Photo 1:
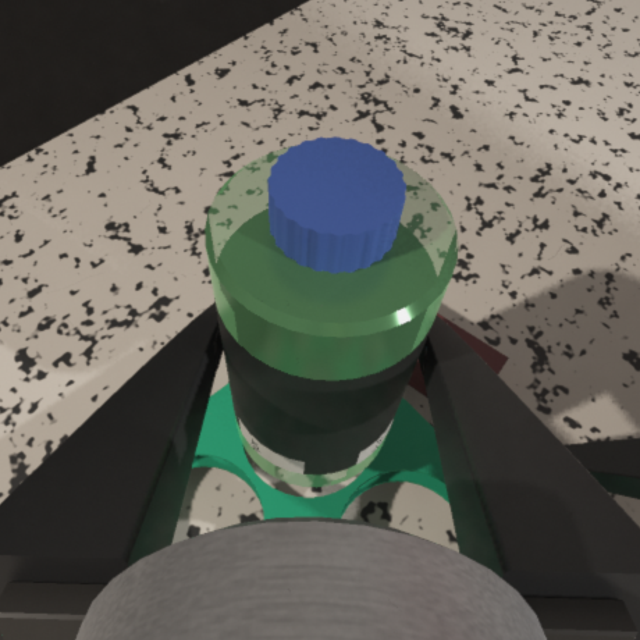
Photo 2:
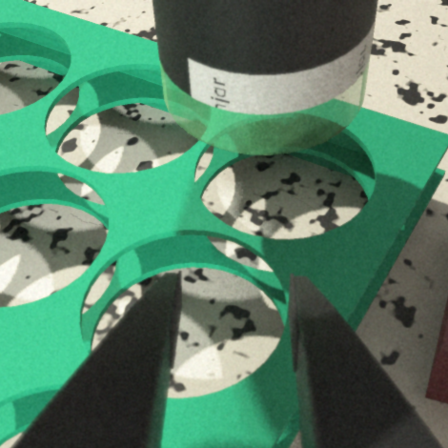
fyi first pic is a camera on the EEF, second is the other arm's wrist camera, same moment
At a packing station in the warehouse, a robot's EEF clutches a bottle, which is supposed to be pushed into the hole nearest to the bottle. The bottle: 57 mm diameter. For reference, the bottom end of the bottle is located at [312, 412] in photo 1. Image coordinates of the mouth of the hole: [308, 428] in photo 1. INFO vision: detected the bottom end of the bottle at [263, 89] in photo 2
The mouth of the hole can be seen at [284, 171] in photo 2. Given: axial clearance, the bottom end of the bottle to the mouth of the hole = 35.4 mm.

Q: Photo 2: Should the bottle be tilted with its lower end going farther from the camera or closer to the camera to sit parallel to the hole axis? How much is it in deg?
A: Closer, 1°

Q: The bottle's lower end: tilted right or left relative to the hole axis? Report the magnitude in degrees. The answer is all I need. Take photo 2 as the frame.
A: Left, 1°

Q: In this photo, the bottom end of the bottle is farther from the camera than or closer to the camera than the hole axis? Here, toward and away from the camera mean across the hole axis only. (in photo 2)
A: Closer
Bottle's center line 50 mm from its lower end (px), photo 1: [319, 346]
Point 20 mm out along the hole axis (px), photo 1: [309, 410]
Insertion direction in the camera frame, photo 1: [-0.02, 0.56, 0.83]
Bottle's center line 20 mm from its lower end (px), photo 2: [264, 29]
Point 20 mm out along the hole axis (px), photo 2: [285, 122]
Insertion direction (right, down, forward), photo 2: [0.05, 0.63, 0.78]
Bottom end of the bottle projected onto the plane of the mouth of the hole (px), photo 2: [265, 179]
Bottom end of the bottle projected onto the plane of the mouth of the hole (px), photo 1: [311, 444]
